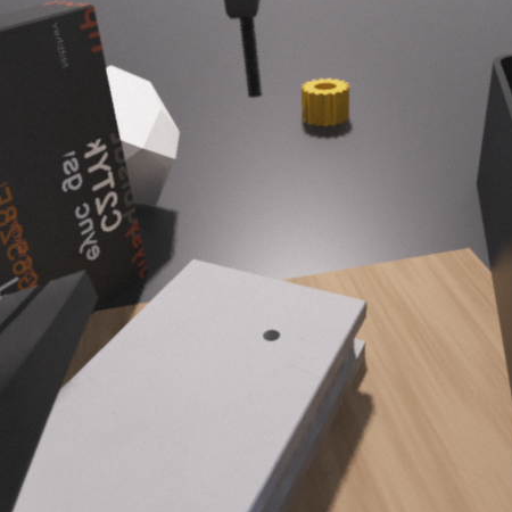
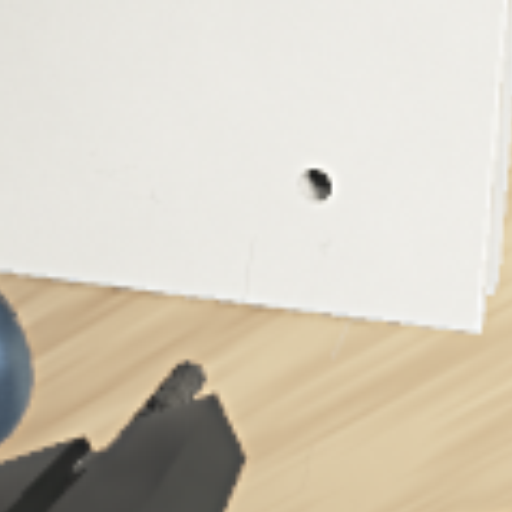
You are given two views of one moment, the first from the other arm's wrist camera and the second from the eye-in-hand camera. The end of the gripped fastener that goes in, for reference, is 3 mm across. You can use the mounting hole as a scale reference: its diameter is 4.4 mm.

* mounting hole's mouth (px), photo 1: [271, 335]
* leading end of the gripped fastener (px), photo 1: [255, 95]
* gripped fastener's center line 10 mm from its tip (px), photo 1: [249, 44]
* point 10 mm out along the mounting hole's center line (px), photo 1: [269, 303]
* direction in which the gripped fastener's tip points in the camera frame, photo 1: [0.09, 0.87, 0.49]
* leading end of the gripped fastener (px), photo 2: [189, 376]
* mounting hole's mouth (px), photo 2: [314, 185]
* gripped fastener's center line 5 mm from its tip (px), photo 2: [172, 398]
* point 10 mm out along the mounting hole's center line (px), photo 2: [293, 210]
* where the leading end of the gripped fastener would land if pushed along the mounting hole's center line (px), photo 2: [346, 175]
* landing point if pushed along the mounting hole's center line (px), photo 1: [271, 323]
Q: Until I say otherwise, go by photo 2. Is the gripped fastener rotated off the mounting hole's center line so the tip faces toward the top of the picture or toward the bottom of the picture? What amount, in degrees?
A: 3.0 degrees down
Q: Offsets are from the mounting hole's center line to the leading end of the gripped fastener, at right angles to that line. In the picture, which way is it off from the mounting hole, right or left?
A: right
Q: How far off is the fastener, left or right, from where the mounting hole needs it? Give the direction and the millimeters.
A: 4.2 mm right
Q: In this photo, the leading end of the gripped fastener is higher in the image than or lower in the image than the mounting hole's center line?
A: higher
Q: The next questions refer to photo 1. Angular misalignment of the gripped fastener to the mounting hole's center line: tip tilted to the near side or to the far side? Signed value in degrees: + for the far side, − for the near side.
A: -3.0
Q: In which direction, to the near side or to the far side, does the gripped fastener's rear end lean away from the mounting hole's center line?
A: far side
